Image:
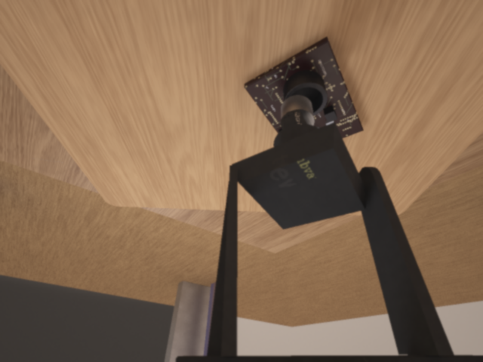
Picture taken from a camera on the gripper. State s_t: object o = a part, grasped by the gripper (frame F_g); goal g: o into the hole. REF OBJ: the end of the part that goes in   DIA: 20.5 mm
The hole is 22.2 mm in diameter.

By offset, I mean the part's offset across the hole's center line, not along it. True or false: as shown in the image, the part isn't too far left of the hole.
False
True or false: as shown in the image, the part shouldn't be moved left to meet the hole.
True
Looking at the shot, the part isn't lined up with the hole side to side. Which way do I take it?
Right
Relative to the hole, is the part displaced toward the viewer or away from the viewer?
Away from the viewer
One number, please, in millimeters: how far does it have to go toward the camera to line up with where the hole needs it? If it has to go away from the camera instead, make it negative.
+2.4 mm
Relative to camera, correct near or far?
Near
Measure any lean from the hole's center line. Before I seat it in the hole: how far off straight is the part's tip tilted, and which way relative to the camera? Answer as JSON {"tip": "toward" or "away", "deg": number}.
{"tip": "away", "deg": 5}
